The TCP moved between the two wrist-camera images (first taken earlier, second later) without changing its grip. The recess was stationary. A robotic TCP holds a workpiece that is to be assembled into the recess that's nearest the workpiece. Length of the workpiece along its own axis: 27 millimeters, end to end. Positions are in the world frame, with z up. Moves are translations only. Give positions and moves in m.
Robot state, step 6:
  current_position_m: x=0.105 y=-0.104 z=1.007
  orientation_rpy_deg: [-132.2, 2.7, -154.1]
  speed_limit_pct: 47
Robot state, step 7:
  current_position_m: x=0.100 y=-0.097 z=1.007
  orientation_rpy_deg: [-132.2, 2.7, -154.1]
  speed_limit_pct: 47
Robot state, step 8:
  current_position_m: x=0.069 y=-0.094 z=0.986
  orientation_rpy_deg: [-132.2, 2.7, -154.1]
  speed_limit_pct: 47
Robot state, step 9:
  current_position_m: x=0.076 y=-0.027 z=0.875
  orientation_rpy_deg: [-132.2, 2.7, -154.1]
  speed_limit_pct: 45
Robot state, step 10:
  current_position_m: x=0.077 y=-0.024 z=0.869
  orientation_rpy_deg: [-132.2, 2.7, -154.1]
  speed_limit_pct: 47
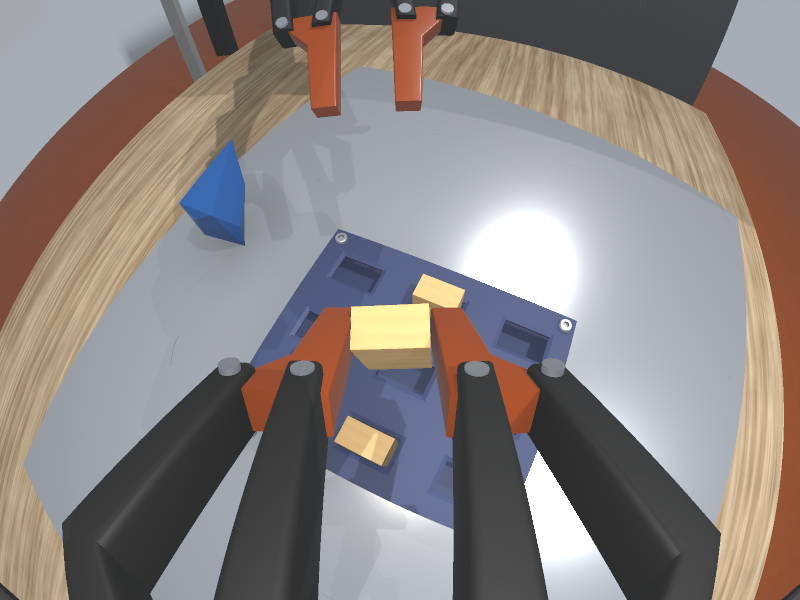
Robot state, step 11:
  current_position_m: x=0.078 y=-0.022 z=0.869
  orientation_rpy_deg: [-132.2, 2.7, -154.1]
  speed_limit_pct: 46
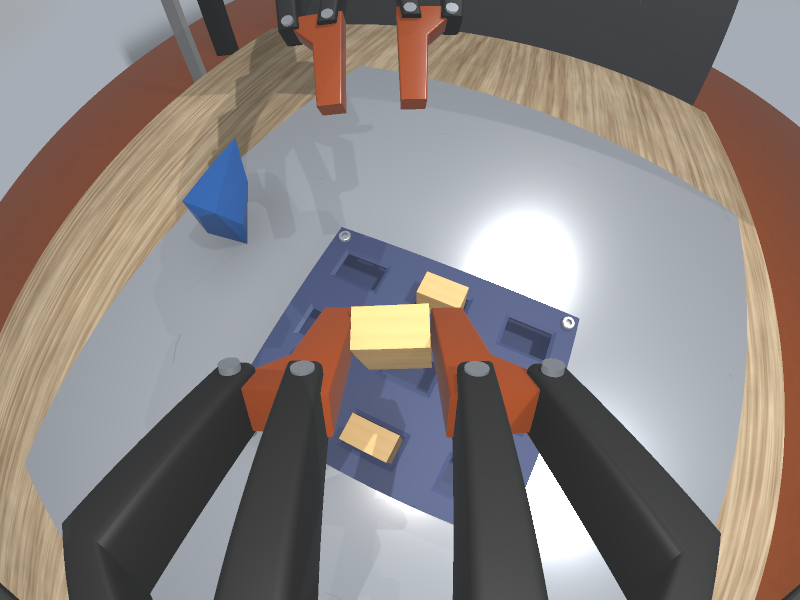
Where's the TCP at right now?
x=0.078 y=-0.022 z=0.869

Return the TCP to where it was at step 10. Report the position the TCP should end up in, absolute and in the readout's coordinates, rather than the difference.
x=0.077 y=-0.024 z=0.869
